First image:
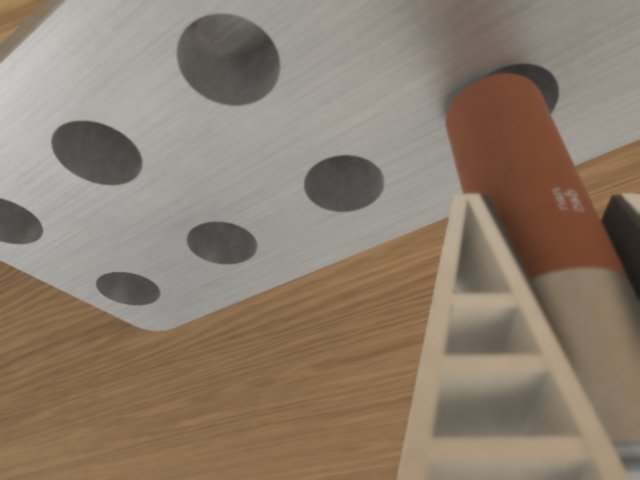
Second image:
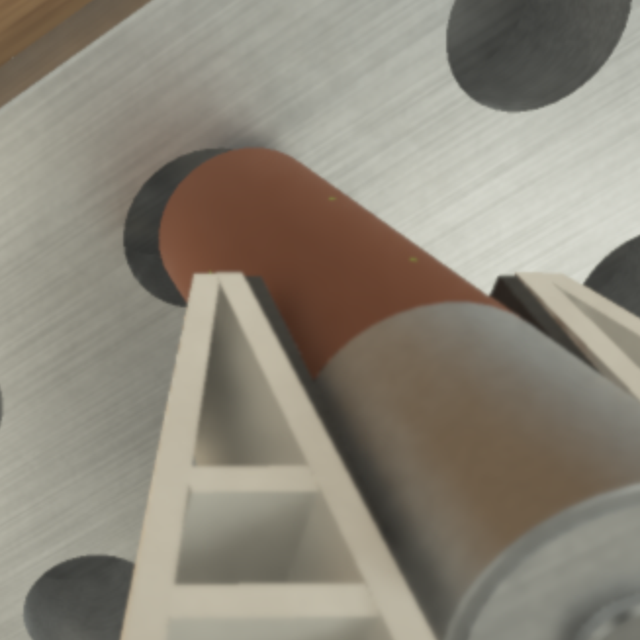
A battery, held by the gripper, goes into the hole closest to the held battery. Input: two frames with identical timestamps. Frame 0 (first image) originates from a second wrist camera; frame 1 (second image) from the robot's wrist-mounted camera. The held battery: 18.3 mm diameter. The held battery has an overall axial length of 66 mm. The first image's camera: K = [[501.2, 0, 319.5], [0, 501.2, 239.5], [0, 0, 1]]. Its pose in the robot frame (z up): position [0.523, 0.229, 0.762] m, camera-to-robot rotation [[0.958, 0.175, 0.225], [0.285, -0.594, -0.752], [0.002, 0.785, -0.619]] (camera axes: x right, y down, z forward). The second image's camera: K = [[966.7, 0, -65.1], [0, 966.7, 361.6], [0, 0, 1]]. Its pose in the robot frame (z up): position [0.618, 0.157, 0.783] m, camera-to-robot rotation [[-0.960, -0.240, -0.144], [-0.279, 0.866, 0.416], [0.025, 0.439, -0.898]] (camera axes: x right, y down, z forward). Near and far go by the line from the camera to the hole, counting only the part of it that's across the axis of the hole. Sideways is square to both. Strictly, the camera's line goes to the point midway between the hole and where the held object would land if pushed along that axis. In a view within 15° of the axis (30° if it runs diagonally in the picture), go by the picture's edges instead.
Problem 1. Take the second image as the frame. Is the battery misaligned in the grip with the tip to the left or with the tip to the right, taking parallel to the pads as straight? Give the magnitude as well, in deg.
0°
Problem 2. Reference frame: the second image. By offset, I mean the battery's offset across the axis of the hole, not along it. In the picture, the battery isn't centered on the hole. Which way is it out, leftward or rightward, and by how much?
Rightward, 3.4 mm
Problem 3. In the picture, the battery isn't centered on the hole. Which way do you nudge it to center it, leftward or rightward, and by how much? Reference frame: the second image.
Leftward, 3.4 mm
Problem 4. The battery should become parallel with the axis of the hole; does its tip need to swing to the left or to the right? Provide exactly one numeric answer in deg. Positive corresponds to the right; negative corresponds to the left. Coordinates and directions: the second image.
-1
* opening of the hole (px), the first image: [508, 105]
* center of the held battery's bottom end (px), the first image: [492, 113]
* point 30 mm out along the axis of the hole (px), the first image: [552, 222]
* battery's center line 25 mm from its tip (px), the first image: [526, 208]
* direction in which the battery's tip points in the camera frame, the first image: [-0.01, -0.79, 0.62]
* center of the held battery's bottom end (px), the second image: [241, 229]
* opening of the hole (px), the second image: [206, 231]
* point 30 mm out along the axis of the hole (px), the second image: [305, 344]
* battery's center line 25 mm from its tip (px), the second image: [327, 319]
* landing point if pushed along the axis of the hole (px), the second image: [237, 225]
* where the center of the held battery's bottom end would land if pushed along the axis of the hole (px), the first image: [490, 108]
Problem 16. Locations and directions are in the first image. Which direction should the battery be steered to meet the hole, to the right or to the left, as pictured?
It should be steered to the right.
